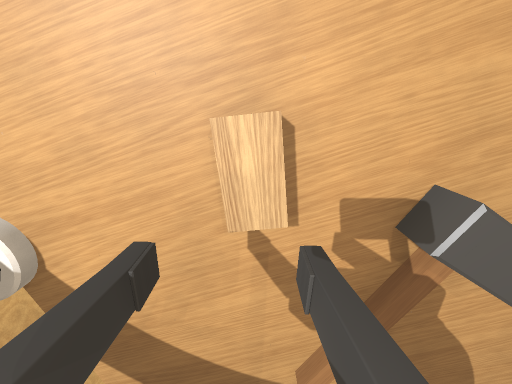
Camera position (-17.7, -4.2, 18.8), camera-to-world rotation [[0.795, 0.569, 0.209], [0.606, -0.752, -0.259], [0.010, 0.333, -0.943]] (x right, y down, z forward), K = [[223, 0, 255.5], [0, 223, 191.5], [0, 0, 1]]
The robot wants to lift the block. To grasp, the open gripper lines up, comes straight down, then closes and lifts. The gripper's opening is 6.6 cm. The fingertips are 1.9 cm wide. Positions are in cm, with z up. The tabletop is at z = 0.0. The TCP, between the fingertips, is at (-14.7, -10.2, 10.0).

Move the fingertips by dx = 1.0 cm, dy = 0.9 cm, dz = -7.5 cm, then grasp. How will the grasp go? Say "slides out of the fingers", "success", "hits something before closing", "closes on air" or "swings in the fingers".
success

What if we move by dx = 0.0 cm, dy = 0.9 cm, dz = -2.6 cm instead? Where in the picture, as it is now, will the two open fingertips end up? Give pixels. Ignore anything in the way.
(184, 220) and (299, 223)
